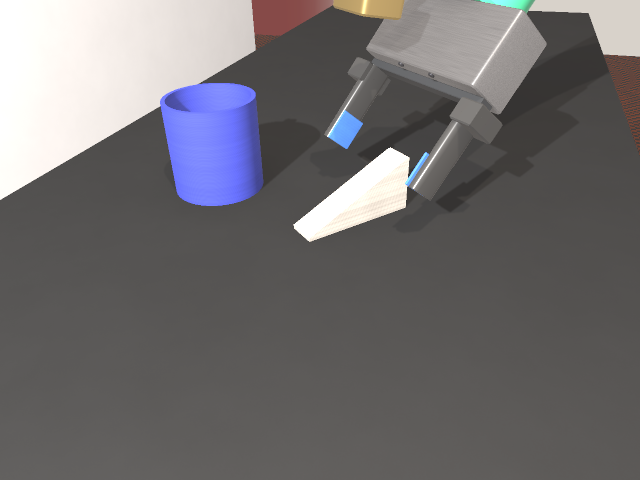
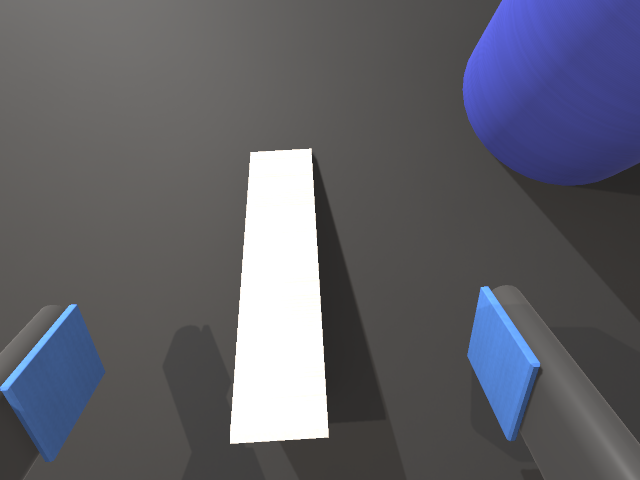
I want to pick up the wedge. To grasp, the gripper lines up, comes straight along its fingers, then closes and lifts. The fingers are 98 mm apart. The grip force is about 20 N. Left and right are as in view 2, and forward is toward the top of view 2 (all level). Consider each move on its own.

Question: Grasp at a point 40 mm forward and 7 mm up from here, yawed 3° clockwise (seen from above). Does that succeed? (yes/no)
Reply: no

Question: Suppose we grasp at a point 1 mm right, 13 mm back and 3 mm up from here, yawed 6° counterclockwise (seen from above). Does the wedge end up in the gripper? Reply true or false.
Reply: true

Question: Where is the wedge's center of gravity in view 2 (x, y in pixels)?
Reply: (284, 305)

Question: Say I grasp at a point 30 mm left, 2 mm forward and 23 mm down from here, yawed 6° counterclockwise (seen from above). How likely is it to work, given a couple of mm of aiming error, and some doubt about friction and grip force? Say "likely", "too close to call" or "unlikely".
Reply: likely

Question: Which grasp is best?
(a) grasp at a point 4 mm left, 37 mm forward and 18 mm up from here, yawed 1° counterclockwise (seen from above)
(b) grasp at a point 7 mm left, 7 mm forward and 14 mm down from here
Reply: (b)

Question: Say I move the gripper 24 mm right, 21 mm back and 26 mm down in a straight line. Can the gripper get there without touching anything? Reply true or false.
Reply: true

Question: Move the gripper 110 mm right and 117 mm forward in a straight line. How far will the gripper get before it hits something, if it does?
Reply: About 60 mm

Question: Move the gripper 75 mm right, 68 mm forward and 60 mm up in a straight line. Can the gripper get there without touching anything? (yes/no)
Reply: yes

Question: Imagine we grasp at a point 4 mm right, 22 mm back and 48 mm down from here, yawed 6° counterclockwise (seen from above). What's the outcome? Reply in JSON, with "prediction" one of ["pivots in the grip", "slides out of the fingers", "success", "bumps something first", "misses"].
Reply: {"prediction": "bumps something first"}
